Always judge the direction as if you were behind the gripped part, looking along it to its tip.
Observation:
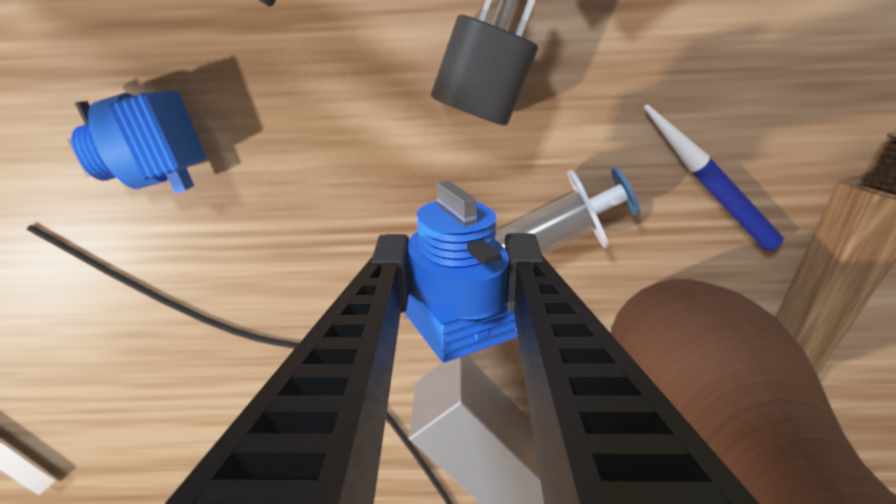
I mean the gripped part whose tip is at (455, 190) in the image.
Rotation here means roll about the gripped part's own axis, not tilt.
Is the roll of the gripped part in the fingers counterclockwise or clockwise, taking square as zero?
Clockwise
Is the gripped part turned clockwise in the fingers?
Yes
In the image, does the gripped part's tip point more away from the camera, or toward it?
Toward
